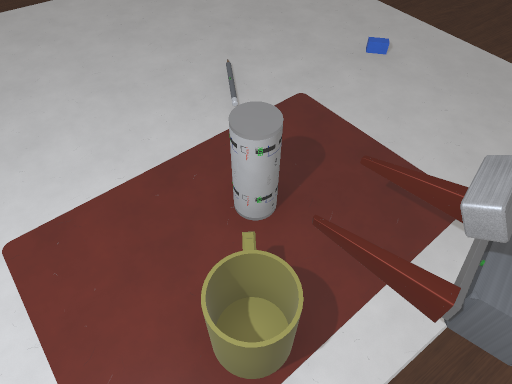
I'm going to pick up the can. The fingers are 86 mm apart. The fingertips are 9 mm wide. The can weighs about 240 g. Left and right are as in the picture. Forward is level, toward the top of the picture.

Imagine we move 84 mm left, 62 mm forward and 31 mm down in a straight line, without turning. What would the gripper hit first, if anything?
Nothing
